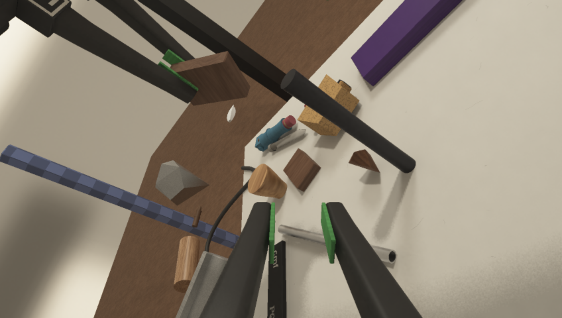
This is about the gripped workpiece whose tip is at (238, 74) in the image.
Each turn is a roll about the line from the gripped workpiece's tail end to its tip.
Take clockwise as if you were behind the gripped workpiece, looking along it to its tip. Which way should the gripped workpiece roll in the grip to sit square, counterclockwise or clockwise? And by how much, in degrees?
5° counterclockwise
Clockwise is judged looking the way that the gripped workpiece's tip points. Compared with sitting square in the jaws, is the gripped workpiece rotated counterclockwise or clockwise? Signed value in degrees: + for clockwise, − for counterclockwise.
5
